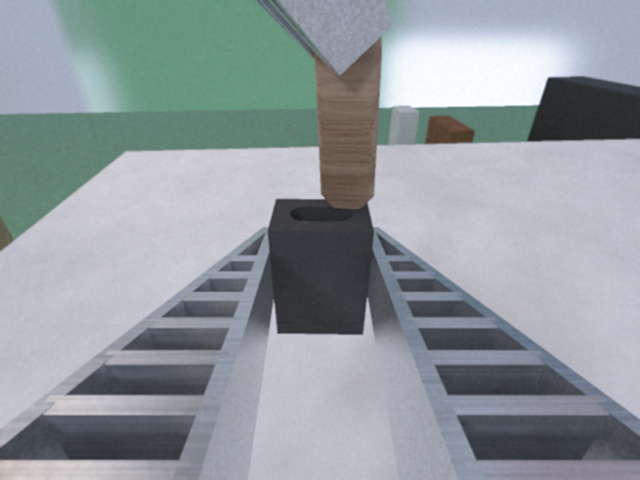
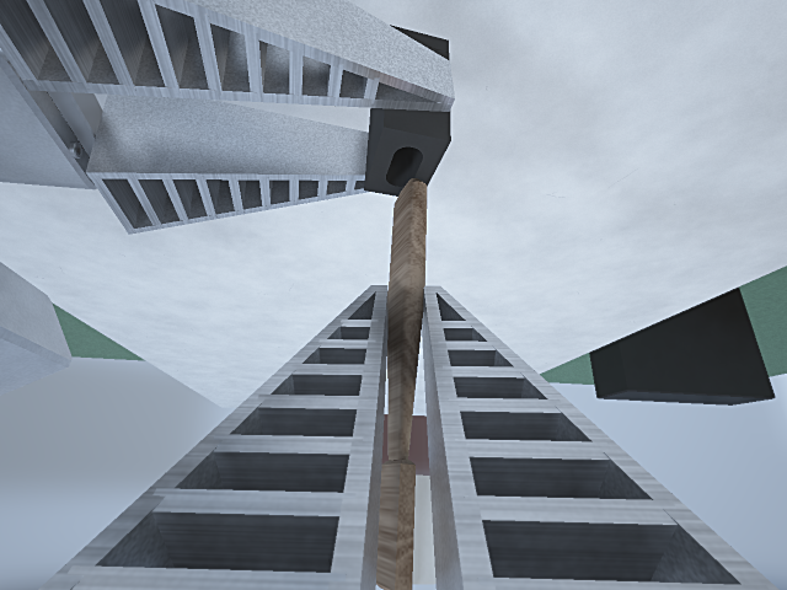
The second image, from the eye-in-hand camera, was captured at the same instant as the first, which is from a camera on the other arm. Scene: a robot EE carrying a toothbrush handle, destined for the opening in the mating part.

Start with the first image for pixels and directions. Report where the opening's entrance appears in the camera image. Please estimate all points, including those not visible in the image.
(321, 213)
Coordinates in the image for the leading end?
(347, 205)
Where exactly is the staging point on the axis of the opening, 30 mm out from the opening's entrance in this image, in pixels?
(321, 109)
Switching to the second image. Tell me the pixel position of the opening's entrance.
(403, 168)
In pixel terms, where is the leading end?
(410, 187)
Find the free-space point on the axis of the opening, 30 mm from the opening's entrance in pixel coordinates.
(400, 253)
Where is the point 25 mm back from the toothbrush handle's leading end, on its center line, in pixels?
(407, 252)
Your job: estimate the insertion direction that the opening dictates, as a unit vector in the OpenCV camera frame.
[0.04, -0.92, 0.40]
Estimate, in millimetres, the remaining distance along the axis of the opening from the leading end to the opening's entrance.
0.5 mm
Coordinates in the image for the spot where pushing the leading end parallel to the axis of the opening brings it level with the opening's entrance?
(410, 186)
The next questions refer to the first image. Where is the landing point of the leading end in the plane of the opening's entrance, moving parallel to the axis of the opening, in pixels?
(347, 206)
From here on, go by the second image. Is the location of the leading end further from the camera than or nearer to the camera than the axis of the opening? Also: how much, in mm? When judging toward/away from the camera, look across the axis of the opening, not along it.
8.9 mm further
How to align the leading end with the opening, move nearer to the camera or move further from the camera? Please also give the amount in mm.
8.9 mm nearer
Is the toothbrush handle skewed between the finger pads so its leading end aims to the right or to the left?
right
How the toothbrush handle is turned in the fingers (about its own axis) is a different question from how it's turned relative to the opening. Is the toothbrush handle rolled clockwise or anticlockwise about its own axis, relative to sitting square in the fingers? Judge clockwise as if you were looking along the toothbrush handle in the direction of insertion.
clockwise
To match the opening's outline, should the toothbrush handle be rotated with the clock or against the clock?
against
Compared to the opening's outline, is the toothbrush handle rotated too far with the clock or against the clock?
with
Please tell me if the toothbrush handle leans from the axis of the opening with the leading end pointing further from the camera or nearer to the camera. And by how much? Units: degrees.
3 deg further
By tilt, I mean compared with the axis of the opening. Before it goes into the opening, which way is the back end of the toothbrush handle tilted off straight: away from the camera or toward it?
The back end is tilted 3° toward the camera.
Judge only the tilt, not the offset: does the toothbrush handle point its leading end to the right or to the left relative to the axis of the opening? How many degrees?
1 deg right
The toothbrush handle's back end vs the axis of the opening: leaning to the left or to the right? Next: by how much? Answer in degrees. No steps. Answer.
1 deg left
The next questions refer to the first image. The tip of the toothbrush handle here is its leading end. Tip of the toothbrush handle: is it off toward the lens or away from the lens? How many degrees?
Away from the lens, 2°
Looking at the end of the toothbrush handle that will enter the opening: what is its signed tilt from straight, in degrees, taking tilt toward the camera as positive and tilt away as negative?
-2°
